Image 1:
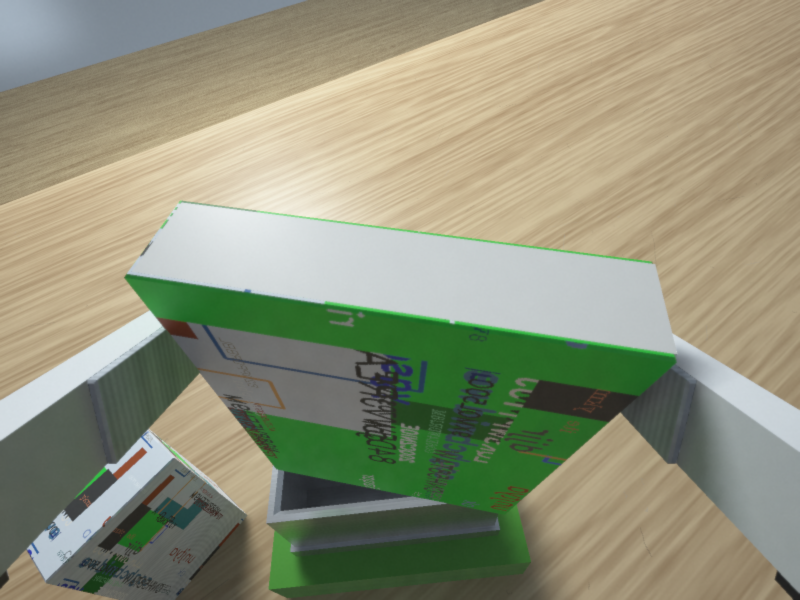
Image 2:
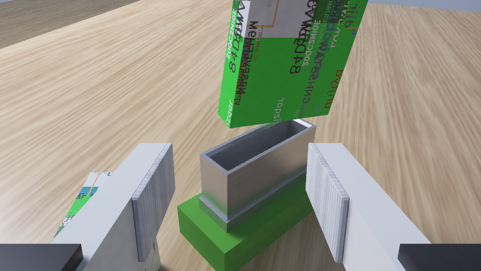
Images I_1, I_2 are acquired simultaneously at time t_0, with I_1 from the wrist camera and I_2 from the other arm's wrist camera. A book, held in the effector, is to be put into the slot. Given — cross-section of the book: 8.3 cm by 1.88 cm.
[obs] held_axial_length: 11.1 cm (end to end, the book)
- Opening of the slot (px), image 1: (381, 472)
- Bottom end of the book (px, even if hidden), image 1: (391, 465)
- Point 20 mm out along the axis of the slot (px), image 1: (375, 453)
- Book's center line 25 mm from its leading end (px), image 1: (391, 443)
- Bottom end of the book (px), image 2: (275, 114)
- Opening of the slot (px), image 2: (262, 138)
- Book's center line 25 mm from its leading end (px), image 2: (283, 82)
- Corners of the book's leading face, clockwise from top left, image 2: (218, 114), (312, 103), (327, 114), (229, 128)
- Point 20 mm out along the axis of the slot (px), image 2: (264, 115)
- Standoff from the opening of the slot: 21 mm
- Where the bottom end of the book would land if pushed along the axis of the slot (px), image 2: (273, 139)
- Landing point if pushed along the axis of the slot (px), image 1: (397, 483)
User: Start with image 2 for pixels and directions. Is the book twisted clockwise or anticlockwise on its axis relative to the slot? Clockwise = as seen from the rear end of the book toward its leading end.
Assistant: Clockwise
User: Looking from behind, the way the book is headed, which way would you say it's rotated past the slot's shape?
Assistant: Clockwise.
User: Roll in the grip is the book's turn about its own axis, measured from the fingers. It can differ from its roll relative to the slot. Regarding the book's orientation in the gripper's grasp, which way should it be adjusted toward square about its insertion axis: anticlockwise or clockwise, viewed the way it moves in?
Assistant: Anticlockwise
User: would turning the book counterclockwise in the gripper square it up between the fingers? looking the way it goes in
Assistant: yes
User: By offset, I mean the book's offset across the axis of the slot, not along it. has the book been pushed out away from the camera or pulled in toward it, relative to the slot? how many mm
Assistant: pushed out away from the camera, 1 mm
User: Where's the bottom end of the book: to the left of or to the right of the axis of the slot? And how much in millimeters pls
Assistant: 8 mm right
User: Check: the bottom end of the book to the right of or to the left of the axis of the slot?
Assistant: Right
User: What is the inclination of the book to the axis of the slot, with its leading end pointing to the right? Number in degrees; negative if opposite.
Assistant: -8
